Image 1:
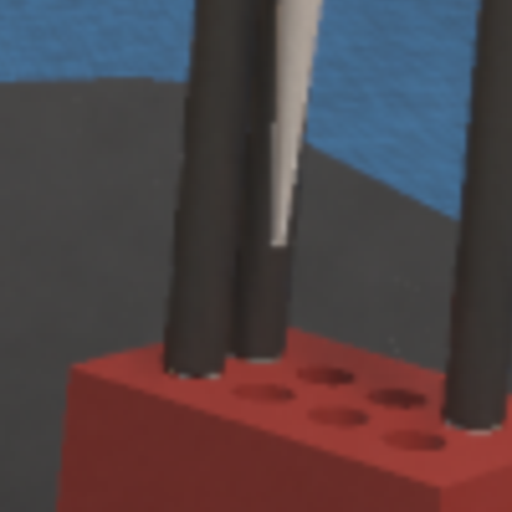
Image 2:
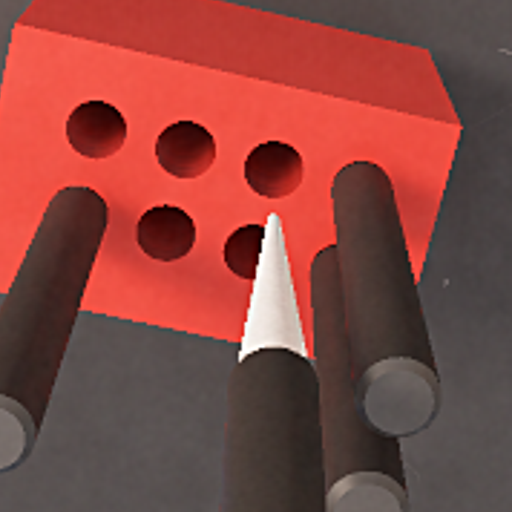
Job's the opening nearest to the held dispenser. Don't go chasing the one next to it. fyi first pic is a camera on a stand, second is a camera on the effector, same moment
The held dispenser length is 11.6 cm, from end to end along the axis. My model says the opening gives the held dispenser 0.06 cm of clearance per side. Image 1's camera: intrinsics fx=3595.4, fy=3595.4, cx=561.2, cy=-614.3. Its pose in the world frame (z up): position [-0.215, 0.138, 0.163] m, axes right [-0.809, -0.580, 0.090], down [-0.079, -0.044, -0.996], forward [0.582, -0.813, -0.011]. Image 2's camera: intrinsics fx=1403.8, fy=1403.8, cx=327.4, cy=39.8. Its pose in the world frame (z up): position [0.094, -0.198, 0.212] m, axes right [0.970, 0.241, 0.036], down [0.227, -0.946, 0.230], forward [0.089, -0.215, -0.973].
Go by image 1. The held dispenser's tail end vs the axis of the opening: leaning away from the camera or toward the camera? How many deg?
0°
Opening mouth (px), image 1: x=264, y=393
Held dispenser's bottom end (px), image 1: x=278, y=245
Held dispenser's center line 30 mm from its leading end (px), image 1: x=296, y=38
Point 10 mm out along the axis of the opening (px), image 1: x=271, y=324
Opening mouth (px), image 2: x=274, y=169
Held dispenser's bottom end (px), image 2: x=273, y=219
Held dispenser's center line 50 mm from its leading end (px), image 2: x=273, y=392
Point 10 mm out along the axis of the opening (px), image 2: x=274, y=191
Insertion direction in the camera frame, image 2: [-0.04, -0.23, 0.97]
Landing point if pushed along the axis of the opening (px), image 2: x=273, y=169
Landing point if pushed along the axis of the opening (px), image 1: x=264, y=393
